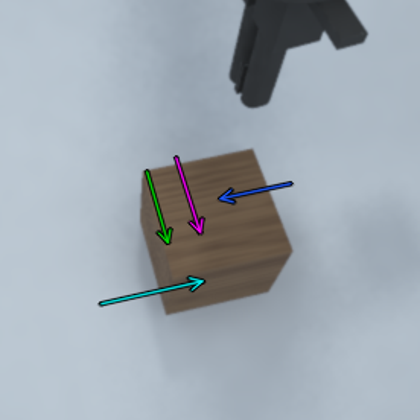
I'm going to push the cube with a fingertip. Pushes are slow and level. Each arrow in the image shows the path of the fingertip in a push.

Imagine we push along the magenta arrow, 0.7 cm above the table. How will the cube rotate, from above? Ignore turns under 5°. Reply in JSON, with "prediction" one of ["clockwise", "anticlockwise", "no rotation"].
{"prediction": "no rotation"}
